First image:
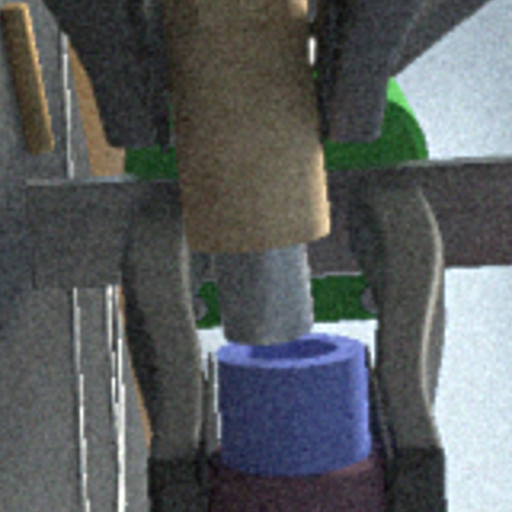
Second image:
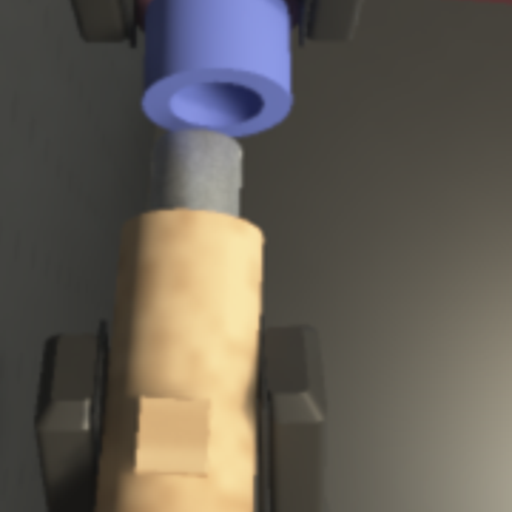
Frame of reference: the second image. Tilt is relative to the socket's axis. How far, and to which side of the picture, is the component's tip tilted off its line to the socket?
3° to the right
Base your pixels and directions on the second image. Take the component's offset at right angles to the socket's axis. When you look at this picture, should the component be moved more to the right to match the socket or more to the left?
right
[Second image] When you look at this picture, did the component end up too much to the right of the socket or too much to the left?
left
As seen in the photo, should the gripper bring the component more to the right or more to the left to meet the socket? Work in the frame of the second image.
It should bring it more to the right.
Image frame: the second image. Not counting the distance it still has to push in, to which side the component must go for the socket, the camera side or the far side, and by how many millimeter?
To the camera side, 5 mm.
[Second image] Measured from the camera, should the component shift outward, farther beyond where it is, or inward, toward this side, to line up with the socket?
Inward
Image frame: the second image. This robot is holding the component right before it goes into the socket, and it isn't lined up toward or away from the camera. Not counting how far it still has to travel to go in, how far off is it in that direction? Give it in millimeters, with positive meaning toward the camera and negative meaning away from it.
-5 mm
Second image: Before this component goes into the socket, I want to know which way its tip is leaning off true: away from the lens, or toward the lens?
Toward the lens
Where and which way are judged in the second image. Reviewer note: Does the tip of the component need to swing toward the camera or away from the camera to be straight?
The tip needs to swing 3° away from the camera.
